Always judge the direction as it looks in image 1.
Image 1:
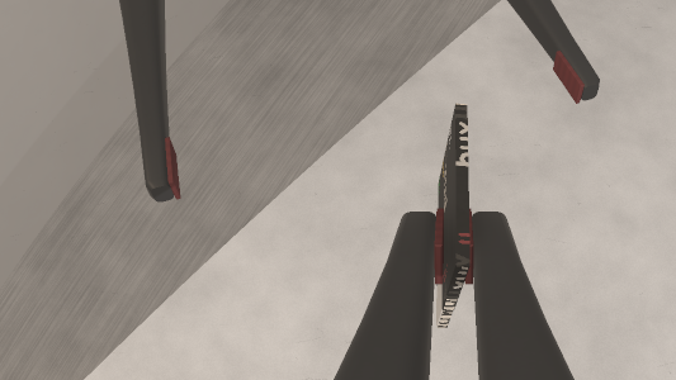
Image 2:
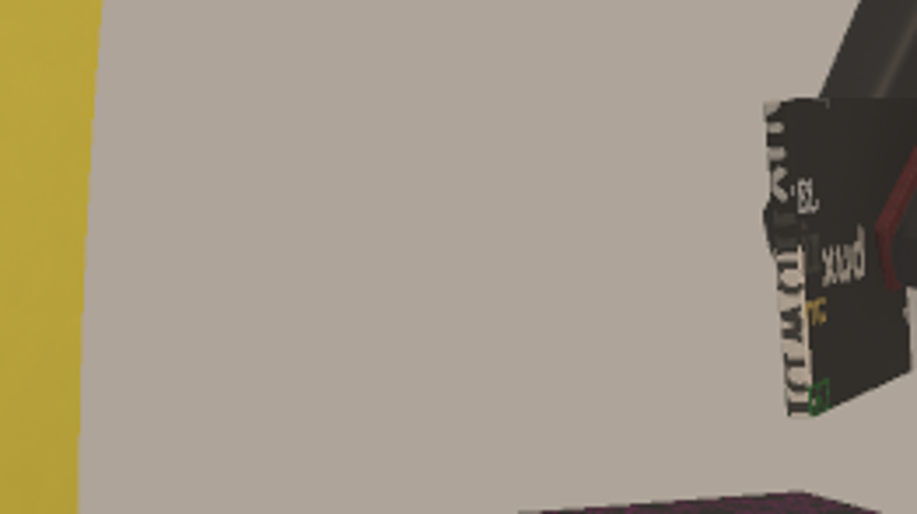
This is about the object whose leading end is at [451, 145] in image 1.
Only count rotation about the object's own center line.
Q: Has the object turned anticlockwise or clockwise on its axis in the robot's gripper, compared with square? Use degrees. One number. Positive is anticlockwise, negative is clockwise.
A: -8
